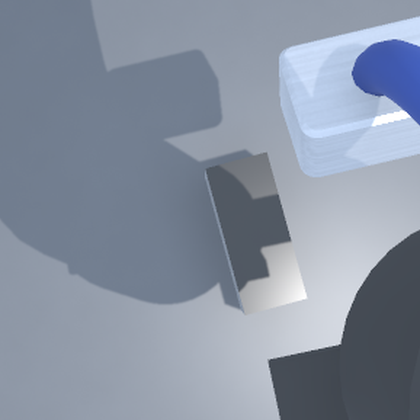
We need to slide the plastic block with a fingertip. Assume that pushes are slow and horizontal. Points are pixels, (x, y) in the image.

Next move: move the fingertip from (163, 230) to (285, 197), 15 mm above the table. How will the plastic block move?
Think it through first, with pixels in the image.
In the image, it goes mostly right.
The center of mass is at (253, 234).
The push's line passes above the center of mass.
Pushing right, above the center of mass, turns it clockwise.
Answer: It slides, and turns clockwise by about 55° (seen from above).
